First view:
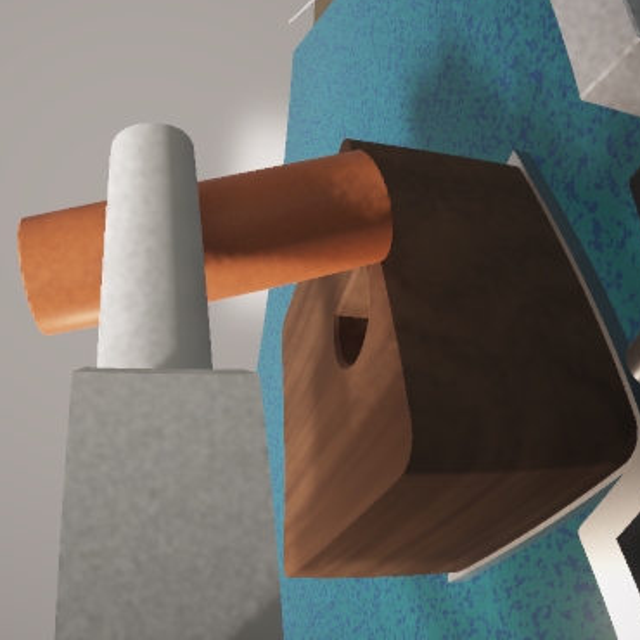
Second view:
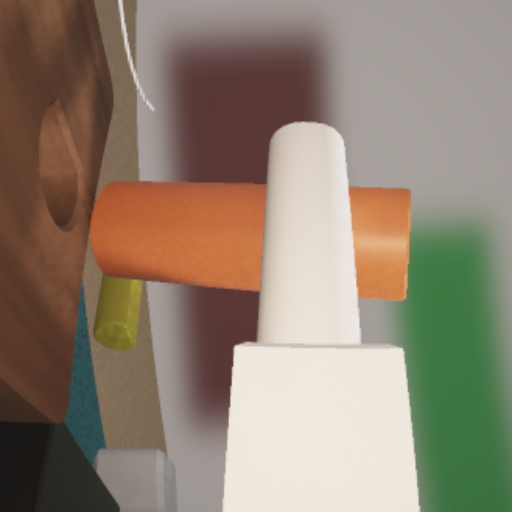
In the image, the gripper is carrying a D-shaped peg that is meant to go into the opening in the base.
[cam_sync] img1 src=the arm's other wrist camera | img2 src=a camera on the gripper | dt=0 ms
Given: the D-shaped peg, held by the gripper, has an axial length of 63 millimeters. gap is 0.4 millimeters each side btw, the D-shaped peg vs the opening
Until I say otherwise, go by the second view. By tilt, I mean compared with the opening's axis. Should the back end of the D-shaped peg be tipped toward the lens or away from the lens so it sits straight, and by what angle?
Away from the lens, 18°
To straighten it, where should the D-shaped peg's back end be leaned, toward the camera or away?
It should be leaned away from the camera.
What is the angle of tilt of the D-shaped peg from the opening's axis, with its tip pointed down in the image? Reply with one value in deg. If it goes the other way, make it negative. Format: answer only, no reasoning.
-5
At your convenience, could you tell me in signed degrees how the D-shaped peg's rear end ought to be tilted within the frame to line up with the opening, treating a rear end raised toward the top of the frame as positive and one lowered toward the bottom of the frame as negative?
+5°
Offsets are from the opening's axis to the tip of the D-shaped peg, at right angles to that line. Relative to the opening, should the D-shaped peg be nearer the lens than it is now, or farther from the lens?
Nearer
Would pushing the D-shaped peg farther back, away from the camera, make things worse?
Yes
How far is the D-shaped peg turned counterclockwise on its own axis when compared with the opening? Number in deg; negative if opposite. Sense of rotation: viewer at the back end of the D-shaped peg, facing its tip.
-4
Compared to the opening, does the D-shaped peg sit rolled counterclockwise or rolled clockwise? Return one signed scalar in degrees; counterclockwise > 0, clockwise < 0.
-4
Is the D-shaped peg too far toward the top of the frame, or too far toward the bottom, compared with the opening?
Too far toward the bottom
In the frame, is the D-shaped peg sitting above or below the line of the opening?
Below
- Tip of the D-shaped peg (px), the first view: [367, 205]
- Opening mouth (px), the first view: [350, 312]
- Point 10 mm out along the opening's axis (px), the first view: [306, 308]
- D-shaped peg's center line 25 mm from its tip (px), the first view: [243, 233]
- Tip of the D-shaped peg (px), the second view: [116, 228]
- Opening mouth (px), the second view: [64, 165]
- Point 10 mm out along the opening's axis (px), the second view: [115, 160]
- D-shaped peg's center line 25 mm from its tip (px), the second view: [219, 234]
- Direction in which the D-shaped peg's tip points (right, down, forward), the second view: [-0.98, -0.04, 0.21]
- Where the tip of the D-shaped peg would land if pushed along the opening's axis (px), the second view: [101, 229]
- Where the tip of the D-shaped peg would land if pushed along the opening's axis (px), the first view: [384, 207]
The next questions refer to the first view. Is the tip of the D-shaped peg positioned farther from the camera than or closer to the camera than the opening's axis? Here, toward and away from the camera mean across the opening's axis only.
Closer
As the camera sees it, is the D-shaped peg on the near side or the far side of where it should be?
the near side
